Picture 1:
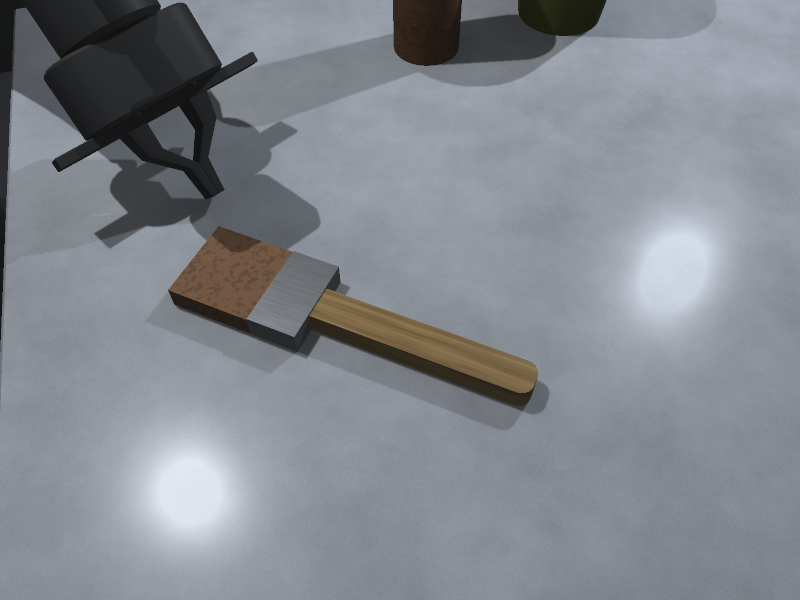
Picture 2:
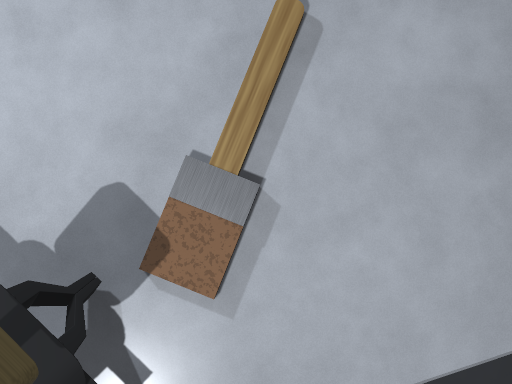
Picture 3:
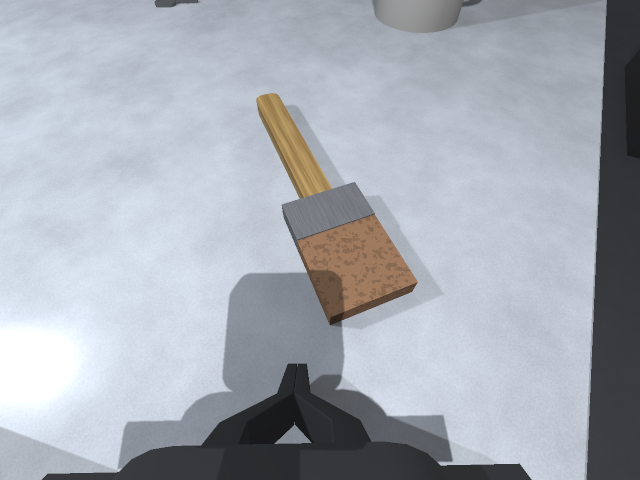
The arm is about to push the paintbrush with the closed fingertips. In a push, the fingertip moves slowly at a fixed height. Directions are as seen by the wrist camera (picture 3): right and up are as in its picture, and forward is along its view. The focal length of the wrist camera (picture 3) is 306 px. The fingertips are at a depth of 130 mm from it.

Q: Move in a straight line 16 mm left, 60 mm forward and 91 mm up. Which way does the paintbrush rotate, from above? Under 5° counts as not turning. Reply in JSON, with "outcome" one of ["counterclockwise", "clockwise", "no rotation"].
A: {"outcome": "no rotation"}
